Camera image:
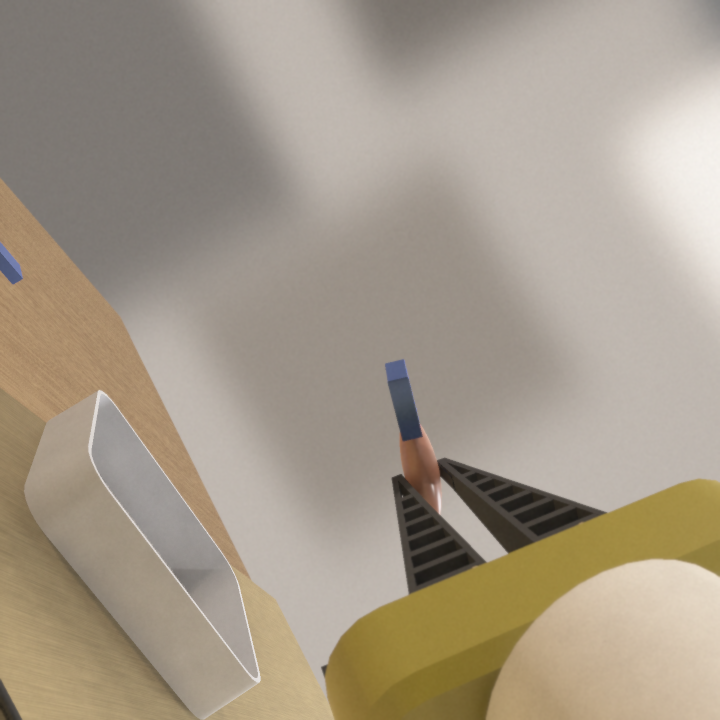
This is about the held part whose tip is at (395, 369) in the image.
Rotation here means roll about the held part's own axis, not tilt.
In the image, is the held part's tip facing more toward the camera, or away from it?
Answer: Toward

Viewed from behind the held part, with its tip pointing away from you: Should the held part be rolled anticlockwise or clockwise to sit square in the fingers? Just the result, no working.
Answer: Clockwise
